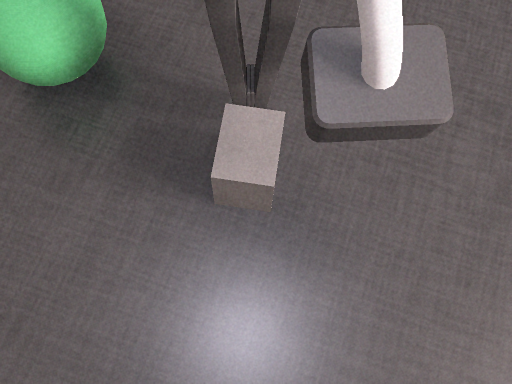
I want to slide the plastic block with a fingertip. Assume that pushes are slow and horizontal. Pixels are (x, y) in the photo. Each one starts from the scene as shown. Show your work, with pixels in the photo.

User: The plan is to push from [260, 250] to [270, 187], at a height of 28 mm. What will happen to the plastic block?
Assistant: Center of mass: [248, 159]
Looking along the push, its line passes 14 mm right of the center of mass.
Pushing on the right turns it counterclockwise.
Answer: It slides, and turns counterclockwise by about 15° (seen from above).

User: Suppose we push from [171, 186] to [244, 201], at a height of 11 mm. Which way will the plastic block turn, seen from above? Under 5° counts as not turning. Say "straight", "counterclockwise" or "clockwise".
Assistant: Center of mass: [248, 159]
Looking along the push, its line passes 22 mm right of the center of mass.
Pushing on the right turns it counterclockwise.
Answer: counterclockwise

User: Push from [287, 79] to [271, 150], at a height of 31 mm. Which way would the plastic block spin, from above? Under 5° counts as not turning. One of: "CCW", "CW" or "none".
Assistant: Center of mass: [248, 159]
Looking along the push, its line passes 12 mm left of the center of mass.
Pushing on the left turns it clockwise.
Answer: CW

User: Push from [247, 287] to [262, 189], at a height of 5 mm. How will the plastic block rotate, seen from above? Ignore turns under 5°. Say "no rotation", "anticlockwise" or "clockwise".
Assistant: Center of mass: [248, 159]
Looking along the push, its line passes 10 mm right of the center of mass.
Pushing on the right turns it counterclockwise.
Answer: anticlockwise

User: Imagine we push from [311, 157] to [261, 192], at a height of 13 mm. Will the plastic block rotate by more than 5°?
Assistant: Center of mass: [248, 159]
Looking along the push, its line passes 18 mm left of the center of mass.
Pushing on the left turns it clockwise.
Answer: Yes
